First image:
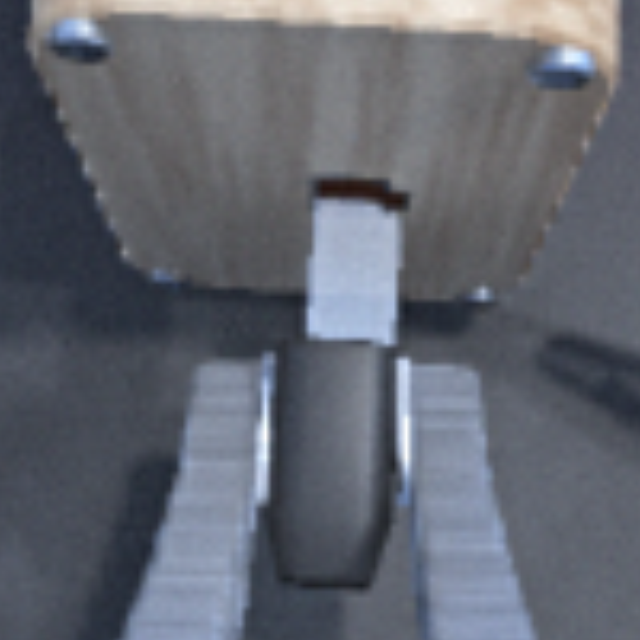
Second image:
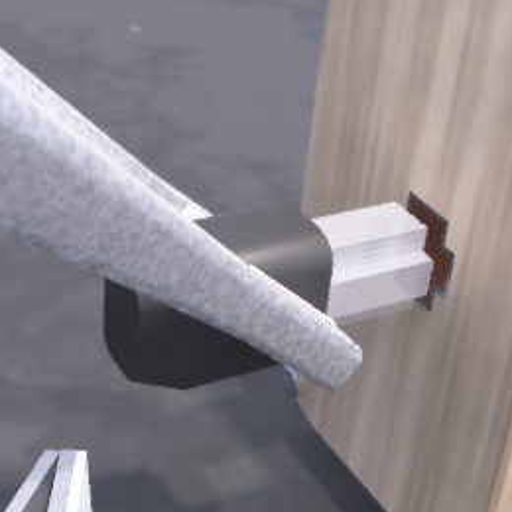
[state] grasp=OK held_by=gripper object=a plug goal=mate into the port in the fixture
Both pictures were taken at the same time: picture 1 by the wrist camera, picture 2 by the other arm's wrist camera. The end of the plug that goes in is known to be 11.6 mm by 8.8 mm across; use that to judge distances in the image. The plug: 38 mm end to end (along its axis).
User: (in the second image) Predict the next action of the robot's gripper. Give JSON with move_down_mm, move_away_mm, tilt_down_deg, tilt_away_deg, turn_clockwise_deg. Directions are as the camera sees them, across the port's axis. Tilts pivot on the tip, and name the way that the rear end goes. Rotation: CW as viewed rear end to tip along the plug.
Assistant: {"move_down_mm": 0.1, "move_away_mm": -0.1, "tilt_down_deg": 0, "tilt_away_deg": 0, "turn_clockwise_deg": 0}
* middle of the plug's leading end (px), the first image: [347, 217]
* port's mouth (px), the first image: [350, 197]
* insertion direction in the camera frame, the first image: [0.06, -0.98, 0.19]
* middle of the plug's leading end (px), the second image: [405, 254]
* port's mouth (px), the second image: [420, 251]
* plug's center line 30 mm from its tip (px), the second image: [188, 305]
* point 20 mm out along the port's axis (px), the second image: [281, 284]
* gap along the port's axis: 2.2 mm
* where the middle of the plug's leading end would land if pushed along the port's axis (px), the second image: [419, 251]
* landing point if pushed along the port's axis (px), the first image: [349, 197]
